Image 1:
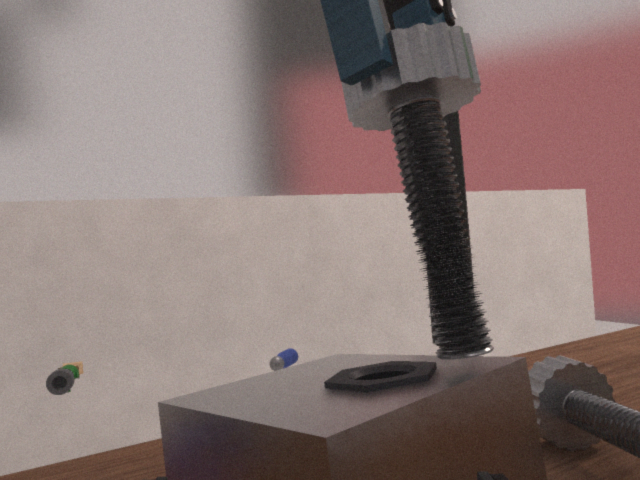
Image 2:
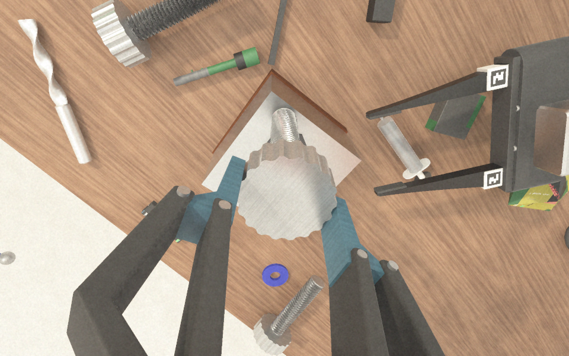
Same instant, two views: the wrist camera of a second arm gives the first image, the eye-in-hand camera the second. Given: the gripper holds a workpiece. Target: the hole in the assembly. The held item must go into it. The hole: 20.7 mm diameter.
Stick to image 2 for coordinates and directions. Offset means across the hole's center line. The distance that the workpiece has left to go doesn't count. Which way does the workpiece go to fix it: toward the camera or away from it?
Away from the camera, 29.3 mm.

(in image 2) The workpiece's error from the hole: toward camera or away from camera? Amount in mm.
Toward camera, 29.3 mm.

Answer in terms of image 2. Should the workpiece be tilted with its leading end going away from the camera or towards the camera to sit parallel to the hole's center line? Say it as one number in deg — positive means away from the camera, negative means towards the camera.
+2

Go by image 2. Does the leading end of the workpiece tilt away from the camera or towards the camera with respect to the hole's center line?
Towards
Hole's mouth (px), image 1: (381, 371)
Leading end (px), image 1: (465, 354)
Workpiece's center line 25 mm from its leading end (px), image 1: (450, 281)
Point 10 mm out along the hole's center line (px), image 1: (376, 343)
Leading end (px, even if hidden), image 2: (284, 120)
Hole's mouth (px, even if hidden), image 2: (285, 154)
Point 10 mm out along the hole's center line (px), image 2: (286, 159)
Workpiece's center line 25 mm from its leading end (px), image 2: (284, 133)
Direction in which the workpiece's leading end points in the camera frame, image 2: [-0.01, -0.52, 0.85]
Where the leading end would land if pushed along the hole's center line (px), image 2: (284, 118)
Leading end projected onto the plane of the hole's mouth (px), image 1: (466, 361)

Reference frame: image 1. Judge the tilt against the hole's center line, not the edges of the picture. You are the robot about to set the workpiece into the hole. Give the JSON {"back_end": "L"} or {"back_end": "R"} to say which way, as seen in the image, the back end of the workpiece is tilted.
{"back_end": "L"}
